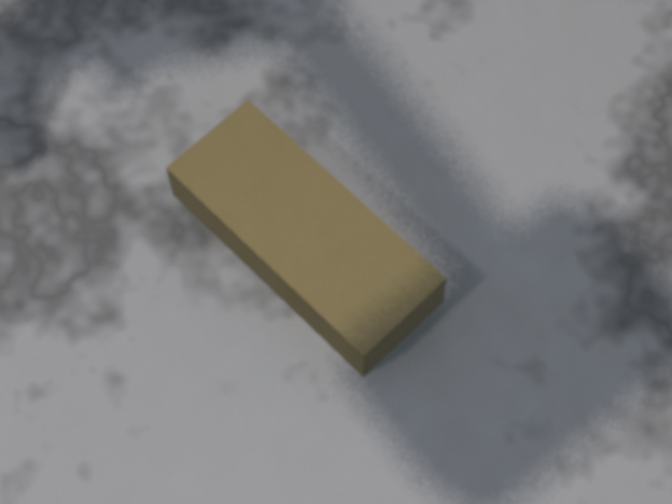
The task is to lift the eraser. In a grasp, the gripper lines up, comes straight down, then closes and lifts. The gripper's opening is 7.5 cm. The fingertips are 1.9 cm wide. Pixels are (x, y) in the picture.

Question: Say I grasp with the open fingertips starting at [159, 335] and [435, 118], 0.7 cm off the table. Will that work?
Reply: Yes
